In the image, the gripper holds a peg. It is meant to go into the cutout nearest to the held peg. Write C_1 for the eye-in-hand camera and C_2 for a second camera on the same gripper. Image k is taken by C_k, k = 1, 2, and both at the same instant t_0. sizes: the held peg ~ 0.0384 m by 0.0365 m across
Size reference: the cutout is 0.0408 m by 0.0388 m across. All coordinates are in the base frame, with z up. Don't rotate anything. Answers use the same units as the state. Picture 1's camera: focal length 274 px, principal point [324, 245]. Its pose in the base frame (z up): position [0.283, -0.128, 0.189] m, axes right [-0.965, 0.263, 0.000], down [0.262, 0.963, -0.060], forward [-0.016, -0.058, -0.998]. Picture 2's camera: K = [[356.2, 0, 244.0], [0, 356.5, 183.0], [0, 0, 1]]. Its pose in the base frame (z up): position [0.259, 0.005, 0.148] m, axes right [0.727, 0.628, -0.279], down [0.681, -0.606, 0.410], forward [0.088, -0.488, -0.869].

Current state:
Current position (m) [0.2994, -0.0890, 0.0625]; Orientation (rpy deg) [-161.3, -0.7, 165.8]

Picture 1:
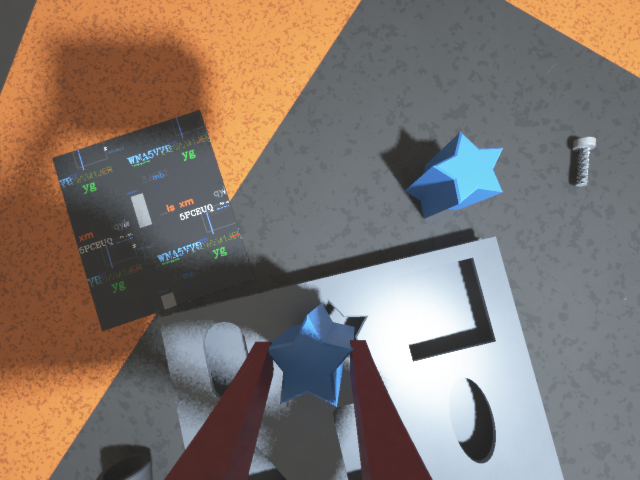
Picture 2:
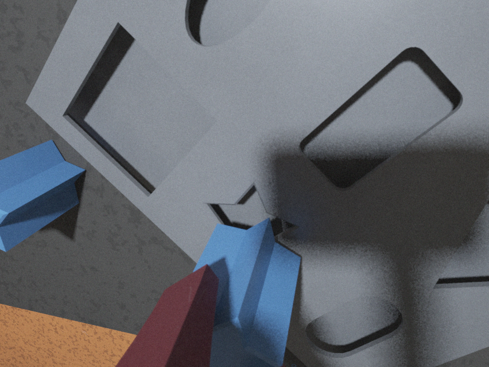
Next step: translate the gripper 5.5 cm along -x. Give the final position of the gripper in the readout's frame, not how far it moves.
[0.2444, -0.0890, 0.0625]
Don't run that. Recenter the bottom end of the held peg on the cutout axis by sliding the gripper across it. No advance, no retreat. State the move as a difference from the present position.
[-0.0081, 0.0024, 0.0000]
